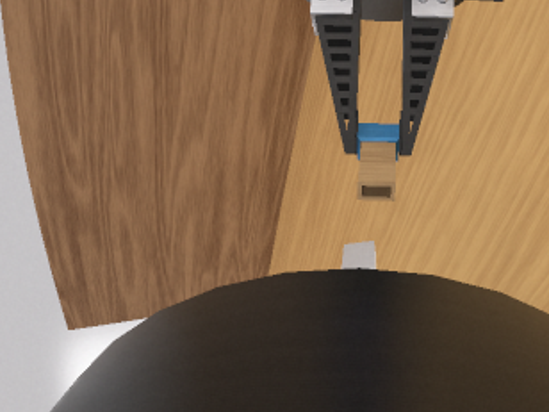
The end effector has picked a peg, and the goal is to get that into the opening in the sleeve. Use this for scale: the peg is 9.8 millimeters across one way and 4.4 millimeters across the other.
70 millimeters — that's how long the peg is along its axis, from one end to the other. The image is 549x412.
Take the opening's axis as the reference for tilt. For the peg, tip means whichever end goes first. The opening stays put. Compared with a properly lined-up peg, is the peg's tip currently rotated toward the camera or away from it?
The tip is rotated 25° away from the camera.
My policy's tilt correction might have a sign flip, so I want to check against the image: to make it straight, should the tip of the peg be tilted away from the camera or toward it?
The tip should be tilted toward the camera.
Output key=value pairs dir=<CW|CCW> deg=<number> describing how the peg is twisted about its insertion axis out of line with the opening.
dir=CCW deg=9
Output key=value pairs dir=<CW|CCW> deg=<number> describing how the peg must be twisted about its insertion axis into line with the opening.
dir=CW deg=9
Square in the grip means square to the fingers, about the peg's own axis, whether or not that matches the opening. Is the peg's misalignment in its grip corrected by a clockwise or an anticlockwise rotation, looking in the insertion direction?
Clockwise
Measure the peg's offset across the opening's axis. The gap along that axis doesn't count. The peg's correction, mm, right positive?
4.6 mm
